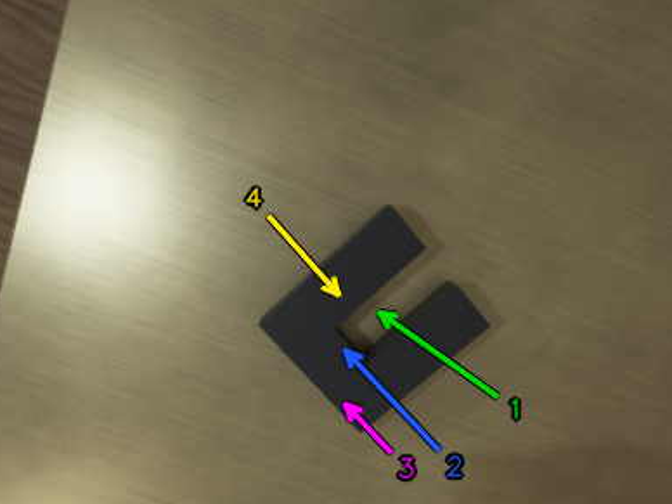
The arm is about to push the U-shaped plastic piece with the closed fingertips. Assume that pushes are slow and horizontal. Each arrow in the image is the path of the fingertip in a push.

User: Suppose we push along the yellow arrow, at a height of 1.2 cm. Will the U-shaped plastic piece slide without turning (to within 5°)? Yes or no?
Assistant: Yes
